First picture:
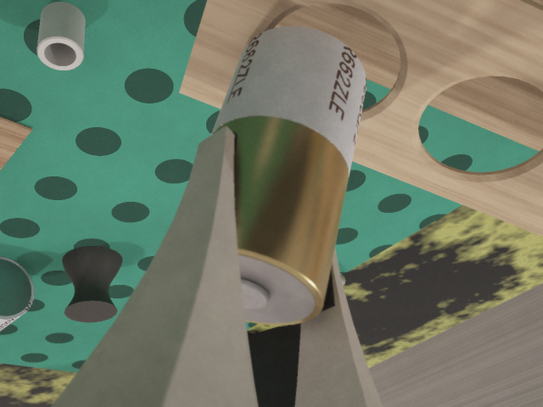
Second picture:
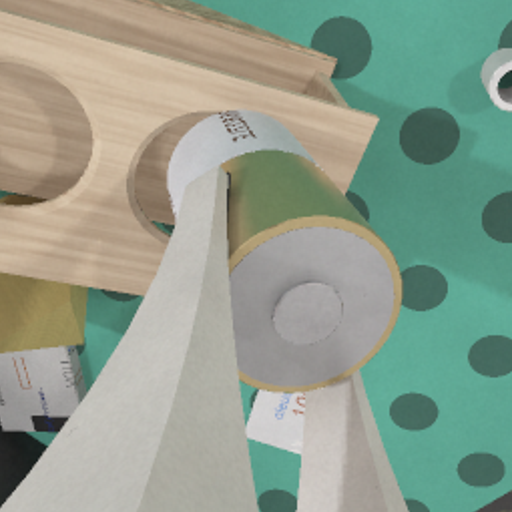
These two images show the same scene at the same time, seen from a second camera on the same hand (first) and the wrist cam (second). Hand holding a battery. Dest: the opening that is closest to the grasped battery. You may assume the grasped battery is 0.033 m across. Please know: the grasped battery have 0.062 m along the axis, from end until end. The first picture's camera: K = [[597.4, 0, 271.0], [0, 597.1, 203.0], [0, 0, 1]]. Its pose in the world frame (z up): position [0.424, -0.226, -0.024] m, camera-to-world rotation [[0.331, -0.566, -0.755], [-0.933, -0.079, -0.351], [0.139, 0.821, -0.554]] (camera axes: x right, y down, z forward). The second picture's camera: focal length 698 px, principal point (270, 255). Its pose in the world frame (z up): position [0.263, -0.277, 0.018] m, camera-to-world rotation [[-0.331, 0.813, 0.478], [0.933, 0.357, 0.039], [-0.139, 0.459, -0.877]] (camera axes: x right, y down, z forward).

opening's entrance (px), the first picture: (330, 67)
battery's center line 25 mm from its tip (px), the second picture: (259, 220)

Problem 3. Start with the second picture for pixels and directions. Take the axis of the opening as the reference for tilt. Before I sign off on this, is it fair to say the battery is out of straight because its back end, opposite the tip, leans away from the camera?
No

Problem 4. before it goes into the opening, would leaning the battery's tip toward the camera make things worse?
no
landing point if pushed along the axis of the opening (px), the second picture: (235, 174)

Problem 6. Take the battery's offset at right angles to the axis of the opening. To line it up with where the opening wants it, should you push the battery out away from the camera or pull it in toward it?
Push out

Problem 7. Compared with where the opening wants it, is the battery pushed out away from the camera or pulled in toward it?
Pulled in

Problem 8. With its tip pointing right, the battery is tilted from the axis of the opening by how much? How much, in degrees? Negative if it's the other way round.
-4

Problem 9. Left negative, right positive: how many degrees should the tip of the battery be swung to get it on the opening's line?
4°
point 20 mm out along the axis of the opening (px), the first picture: (320, 119)
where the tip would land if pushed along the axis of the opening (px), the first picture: (303, 72)
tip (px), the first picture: (302, 77)
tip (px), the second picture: (237, 178)
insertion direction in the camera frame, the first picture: [0.18, -0.75, 0.64]
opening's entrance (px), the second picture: (207, 186)
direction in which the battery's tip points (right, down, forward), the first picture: [0.23, -0.81, 0.54]
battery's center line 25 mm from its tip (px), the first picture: (280, 152)
